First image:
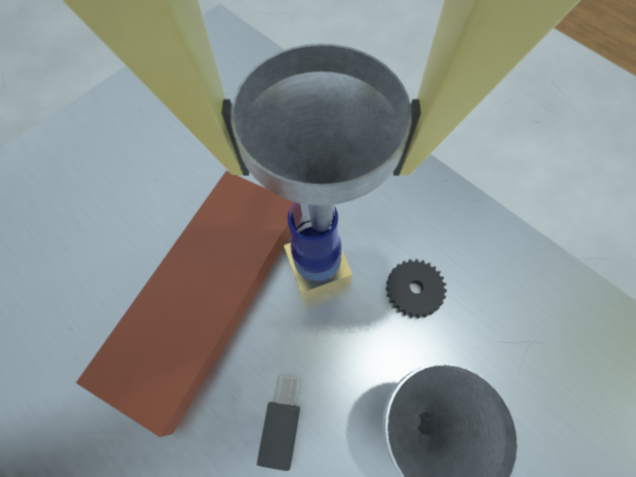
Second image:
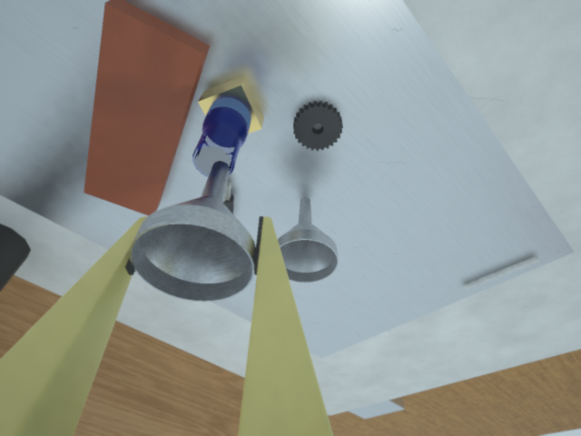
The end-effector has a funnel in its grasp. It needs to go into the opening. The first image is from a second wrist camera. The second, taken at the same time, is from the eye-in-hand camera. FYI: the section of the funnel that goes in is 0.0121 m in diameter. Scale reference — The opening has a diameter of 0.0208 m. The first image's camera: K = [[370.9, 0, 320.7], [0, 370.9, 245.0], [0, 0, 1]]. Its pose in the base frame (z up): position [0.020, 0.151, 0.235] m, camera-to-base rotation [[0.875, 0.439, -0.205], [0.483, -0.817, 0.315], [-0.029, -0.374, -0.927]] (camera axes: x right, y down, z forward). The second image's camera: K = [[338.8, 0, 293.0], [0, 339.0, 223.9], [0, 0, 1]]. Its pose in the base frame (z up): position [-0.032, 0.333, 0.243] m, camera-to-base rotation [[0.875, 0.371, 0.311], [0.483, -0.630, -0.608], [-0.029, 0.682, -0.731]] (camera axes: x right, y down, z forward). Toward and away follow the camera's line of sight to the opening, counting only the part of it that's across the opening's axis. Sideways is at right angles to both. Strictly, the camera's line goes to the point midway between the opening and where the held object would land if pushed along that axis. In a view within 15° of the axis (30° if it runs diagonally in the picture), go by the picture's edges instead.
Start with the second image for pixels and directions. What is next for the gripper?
Move the funnel 4.9 mm left. Then slide it straight in.
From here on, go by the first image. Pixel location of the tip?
(321, 221)
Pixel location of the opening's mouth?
(312, 217)
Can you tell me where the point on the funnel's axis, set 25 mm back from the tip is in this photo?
(321, 194)
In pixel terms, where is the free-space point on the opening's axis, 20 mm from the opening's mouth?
(310, 195)
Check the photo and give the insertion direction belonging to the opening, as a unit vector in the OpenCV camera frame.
[0.03, 0.37, 0.93]
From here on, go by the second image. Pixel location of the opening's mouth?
(213, 162)
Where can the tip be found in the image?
(220, 167)
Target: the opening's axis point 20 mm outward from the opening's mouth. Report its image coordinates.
(205, 183)
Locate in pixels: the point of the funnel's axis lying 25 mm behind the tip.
(213, 194)
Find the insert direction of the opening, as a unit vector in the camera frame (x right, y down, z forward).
[0.03, -0.68, 0.73]
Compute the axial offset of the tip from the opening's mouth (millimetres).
1.1
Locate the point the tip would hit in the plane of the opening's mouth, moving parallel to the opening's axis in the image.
(221, 166)
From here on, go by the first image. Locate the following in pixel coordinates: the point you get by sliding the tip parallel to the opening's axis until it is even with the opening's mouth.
(321, 222)
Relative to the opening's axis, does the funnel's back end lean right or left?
Right
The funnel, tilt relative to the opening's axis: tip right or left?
Left
